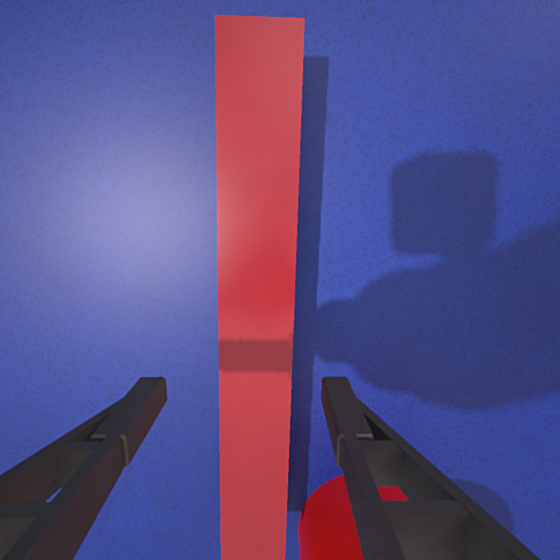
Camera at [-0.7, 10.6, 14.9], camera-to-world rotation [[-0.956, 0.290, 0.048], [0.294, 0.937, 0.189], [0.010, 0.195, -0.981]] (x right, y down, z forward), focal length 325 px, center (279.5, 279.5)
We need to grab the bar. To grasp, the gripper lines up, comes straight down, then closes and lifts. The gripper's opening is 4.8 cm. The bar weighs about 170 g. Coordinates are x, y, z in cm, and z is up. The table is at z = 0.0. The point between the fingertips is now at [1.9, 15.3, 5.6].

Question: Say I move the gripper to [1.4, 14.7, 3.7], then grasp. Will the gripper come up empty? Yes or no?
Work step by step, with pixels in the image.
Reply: Open fingertips: [189, 343] and [321, 343]
Their height above the table: 3.7 cm
Way in: clear.
Between the pads: nothing. They close 0.9 cm short of it.
Answer: Yes

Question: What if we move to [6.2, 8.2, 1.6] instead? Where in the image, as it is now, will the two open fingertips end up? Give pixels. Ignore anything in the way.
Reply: [33, 208] and [154, 209]

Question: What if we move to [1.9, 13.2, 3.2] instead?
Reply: [168, 304] and [296, 304]

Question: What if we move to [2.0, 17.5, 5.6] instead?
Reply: [186, 448] and [334, 447]

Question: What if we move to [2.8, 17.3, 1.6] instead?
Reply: [193, 385] and [301, 385]
